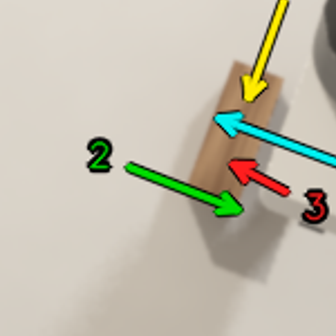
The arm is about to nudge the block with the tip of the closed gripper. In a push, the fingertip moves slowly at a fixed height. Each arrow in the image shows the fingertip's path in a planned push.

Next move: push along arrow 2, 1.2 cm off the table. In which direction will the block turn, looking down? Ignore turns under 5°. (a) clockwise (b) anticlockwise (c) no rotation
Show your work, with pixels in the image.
The push goes from [129, 167] to [237, 209].
In the image, it goes mostly right.
The center of mass is at [234, 137].
The push's line passes below the center of mass.
Pushing right, below the center of mass, turns it counterclockwise.
Answer: b
